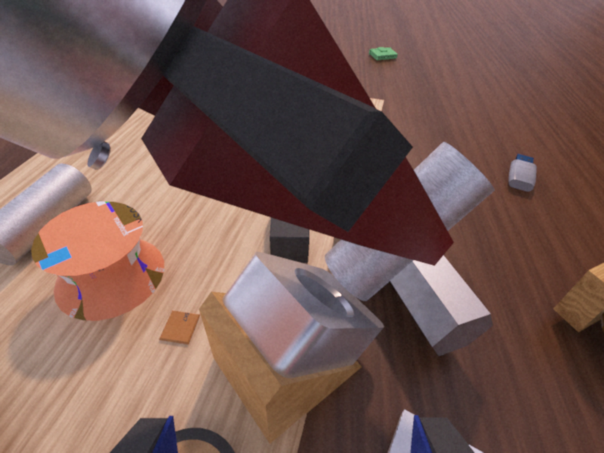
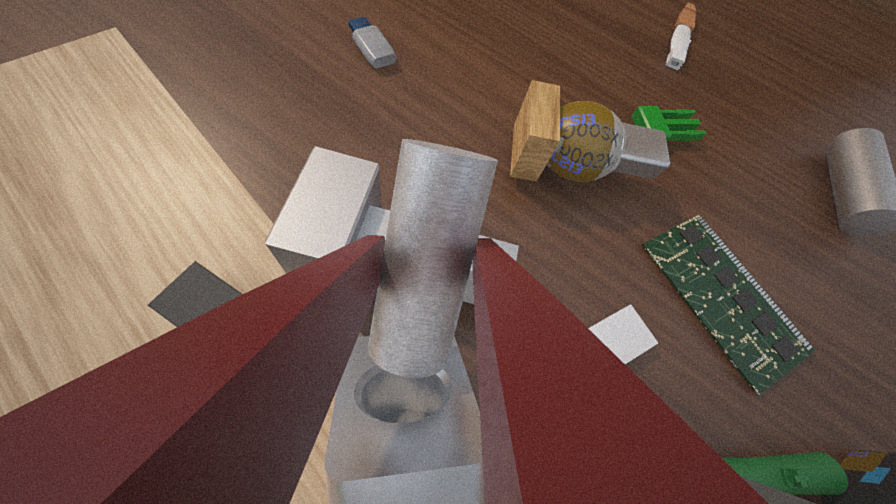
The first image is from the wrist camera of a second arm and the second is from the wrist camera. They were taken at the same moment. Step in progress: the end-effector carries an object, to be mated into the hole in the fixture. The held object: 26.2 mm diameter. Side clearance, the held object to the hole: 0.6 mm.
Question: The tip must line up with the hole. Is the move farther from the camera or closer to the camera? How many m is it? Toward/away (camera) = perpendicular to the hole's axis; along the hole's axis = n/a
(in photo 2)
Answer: Closer, 0.004 m
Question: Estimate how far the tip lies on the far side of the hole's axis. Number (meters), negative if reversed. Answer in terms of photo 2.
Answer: 0.004
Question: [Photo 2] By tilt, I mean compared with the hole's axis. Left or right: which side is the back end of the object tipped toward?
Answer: Right
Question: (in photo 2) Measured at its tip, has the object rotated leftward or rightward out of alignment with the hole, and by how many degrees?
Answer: Leftward, 11.0°
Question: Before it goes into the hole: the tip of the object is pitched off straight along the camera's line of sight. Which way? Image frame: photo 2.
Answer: Away from the lens
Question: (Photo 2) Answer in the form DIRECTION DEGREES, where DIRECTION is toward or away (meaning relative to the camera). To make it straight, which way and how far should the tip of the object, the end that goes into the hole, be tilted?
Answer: toward 1.6
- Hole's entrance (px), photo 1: [324, 291]
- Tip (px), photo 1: [346, 276]
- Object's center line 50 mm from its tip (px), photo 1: [437, 193]
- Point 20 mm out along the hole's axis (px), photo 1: [353, 254]
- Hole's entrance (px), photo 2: [403, 386]
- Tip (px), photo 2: [408, 350]
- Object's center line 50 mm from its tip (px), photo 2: [439, 202]
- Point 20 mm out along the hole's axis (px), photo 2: [402, 332]
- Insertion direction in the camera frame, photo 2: [-0.02, 0.95, 0.32]
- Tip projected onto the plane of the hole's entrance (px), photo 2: [409, 378]
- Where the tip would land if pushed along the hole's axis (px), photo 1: [331, 295]
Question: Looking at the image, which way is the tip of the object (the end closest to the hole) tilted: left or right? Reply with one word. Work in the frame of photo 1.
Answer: left
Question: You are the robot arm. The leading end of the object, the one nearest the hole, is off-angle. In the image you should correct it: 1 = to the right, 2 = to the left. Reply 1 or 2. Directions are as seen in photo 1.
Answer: 1
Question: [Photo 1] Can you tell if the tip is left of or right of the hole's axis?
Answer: Right
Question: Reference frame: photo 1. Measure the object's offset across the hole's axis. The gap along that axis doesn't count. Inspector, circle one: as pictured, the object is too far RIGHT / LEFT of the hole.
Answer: Right
